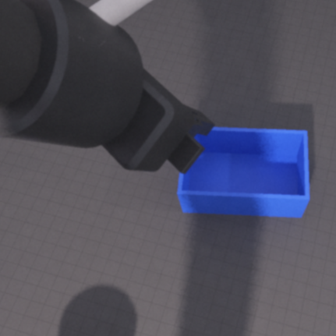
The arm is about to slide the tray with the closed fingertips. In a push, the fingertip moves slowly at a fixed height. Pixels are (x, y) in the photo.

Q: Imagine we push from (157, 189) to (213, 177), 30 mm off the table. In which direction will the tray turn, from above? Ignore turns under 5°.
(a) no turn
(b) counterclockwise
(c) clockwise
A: a
